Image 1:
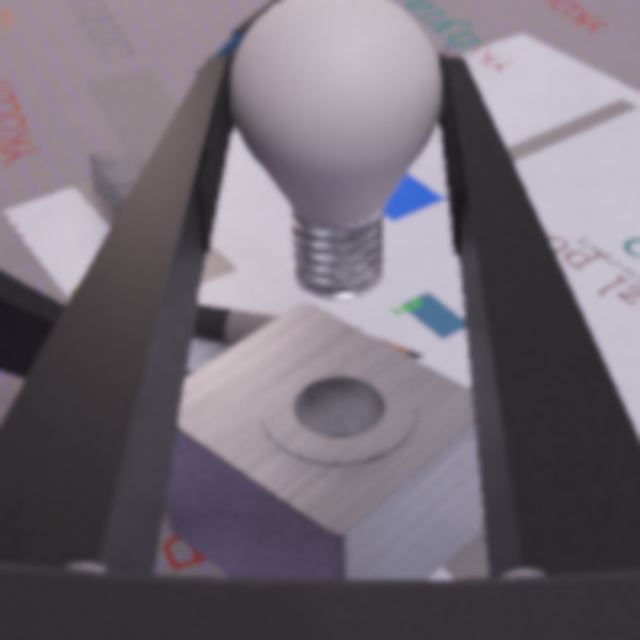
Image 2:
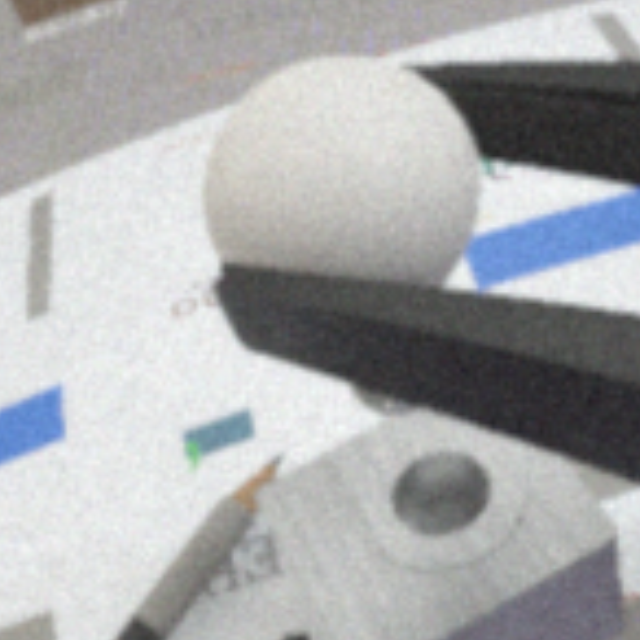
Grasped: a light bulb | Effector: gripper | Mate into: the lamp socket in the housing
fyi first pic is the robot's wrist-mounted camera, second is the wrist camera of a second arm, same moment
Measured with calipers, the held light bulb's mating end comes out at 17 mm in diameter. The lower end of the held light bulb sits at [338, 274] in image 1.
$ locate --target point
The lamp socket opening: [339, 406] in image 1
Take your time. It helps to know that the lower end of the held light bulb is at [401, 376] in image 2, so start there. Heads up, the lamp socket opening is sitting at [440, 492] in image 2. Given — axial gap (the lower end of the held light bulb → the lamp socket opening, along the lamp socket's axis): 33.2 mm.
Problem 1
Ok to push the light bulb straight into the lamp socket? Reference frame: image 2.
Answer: Yes. It's lined up and straight, so slide it straight in.
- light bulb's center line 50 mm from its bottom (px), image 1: [335, 26]
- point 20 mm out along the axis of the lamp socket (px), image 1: [337, 330]
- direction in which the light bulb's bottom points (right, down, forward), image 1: [0.00, 0.90, 0.43]
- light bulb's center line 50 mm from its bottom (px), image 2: [318, 119]
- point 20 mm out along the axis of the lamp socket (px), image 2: [418, 427]
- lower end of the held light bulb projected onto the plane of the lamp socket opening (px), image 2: [440, 490]
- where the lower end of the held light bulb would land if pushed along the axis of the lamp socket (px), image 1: [340, 406]

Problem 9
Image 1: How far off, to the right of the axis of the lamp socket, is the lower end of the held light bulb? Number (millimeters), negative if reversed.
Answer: 0.3
